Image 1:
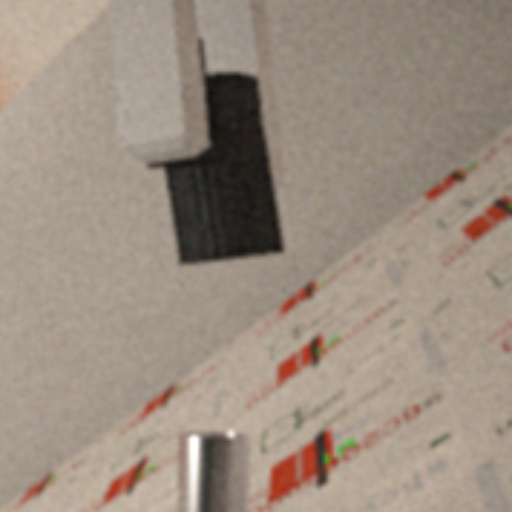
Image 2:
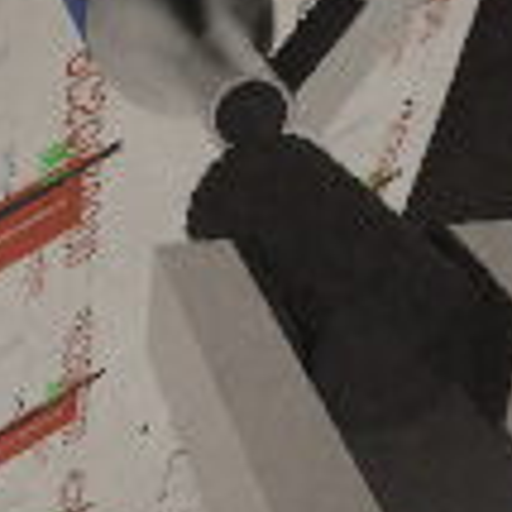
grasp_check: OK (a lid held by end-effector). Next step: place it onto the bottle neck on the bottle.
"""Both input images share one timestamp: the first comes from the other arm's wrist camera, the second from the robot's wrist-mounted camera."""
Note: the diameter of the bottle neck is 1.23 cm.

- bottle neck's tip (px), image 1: [214, 434]
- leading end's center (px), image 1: [232, 258]
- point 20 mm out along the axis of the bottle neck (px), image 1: [213, 313]
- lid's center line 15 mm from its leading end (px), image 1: [218, 174]
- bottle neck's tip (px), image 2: [251, 115]
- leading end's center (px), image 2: [262, 208]
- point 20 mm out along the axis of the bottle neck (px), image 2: [295, 174]
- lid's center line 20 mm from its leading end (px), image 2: [346, 295]
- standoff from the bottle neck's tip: 30 mm
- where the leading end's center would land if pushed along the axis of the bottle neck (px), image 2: [200, 114]
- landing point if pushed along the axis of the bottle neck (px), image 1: [235, 432]
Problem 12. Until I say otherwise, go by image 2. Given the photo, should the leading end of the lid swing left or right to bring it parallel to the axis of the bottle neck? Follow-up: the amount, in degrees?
right, 10°
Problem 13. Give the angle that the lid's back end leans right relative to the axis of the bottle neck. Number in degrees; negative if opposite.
+10
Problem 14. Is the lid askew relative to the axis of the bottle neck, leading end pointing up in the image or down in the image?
up
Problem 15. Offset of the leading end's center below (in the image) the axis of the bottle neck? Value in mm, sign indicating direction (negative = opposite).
0
